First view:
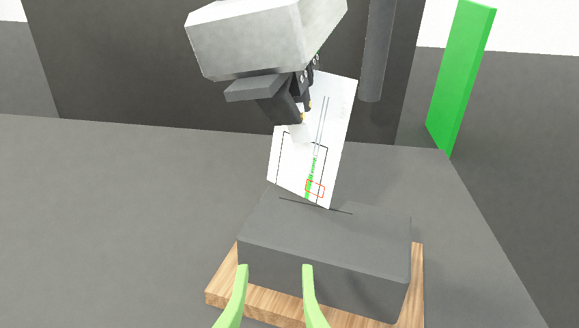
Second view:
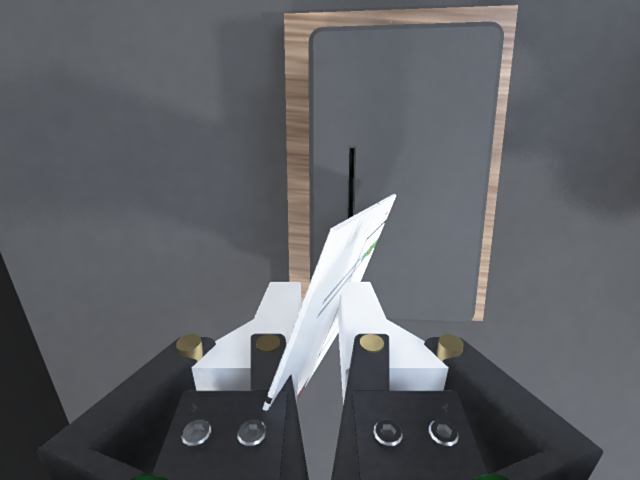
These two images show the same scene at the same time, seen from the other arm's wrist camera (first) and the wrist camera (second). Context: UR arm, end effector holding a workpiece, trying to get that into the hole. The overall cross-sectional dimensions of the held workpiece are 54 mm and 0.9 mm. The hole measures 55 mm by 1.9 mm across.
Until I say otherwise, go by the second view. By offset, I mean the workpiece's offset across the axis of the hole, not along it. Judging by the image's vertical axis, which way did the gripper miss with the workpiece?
Down

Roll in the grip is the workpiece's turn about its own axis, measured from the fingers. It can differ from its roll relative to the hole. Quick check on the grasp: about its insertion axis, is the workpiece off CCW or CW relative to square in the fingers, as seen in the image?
CW

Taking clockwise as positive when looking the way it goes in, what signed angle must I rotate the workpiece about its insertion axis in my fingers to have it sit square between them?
-21°

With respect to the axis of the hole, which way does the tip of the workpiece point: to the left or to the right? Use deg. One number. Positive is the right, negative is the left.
+10

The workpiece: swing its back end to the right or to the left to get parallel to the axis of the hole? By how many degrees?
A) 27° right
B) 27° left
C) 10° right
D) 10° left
C

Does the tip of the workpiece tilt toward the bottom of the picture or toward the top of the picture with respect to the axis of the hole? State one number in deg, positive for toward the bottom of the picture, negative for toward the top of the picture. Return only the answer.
+4

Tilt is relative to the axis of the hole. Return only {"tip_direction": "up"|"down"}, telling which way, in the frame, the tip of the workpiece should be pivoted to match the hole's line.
{"tip_direction": "up"}

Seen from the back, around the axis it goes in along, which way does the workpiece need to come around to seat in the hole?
Counterclockwise

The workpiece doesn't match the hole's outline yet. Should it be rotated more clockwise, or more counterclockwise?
It should be rotated more counterclockwise.

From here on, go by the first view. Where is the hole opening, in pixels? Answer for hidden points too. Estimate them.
(315, 205)

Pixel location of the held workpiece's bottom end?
(296, 193)

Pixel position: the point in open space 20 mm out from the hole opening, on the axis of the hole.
(317, 182)

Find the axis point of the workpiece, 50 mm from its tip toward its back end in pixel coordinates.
(308, 126)

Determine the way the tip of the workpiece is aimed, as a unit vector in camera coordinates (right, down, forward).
[-0.15, 0.91, 0.38]

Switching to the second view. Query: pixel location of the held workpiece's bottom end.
(366, 263)

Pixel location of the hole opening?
(350, 221)

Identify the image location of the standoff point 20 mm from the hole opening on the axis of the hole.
(348, 232)

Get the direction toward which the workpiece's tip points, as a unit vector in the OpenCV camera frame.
[0.28, -0.17, 0.95]

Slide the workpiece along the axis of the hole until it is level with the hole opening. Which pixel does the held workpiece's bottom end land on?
(366, 254)

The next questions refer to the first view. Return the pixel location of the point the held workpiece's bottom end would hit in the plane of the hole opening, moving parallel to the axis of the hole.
(295, 206)

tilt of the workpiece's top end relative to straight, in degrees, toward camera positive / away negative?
-9°

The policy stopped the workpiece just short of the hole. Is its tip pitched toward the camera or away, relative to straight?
Its tip is pitched toward the camera.
